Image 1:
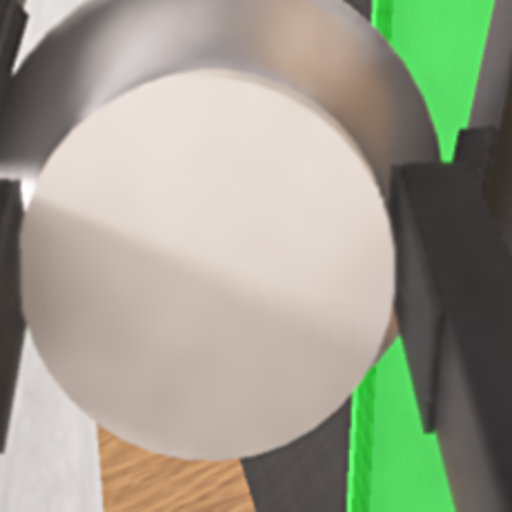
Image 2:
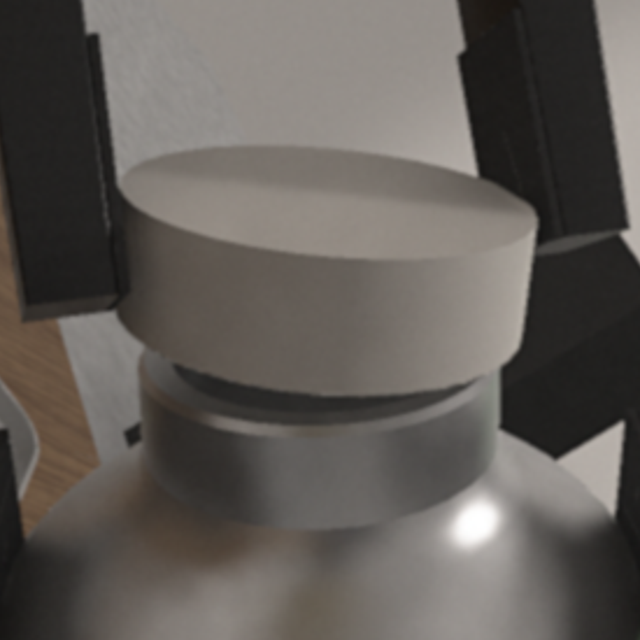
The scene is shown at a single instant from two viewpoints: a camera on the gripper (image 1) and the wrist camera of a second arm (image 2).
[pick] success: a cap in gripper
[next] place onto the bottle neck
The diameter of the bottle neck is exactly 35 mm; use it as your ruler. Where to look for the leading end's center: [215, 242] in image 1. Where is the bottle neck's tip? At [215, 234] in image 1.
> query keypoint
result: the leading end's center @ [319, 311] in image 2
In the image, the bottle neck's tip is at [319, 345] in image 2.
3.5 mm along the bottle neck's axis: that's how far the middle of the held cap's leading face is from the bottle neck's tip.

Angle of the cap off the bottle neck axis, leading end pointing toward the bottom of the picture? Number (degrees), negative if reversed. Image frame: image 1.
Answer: 0
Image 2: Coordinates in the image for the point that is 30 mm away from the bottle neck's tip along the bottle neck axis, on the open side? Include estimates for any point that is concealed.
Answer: [313, 39]
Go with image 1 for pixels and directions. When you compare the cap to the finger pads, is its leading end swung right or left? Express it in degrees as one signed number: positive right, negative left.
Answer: 6
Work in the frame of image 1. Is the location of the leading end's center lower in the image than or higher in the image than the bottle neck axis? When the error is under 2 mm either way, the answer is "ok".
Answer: ok
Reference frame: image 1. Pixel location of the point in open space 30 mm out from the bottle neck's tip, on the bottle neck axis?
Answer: [219, 306]
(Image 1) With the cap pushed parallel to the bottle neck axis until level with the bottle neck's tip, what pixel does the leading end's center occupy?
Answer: [214, 235]
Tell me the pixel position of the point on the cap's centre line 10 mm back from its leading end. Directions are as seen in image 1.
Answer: [205, 263]
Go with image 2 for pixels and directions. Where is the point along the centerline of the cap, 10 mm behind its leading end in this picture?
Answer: [328, 212]
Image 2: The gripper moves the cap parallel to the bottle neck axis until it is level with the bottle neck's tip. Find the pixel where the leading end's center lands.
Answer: [320, 345]
